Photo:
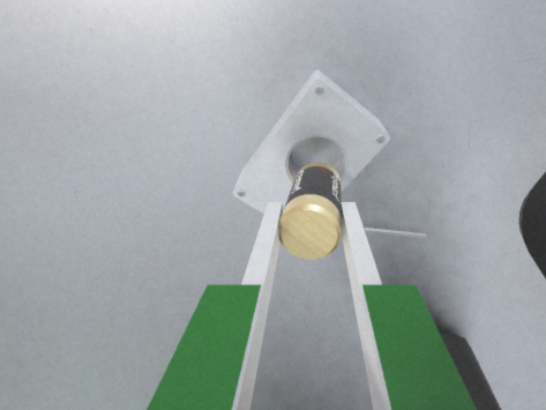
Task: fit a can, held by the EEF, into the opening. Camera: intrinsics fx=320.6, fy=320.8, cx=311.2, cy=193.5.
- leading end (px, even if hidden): (317, 183)
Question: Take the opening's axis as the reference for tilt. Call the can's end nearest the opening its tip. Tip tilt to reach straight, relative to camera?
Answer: 6° toward the camera.
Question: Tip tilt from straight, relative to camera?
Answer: 6° away from the camera.
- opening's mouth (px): (316, 165)
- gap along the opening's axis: 13.2 mm
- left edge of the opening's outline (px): (288, 167)
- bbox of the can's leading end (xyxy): [298, 164, 337, 201]
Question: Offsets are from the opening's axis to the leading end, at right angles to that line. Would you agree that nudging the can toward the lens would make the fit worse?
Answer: No
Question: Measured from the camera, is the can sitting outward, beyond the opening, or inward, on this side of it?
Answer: Outward
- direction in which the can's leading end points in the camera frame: [0.08, -0.40, 0.91]
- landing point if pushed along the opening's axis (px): (317, 174)
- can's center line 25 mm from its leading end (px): (315, 198)
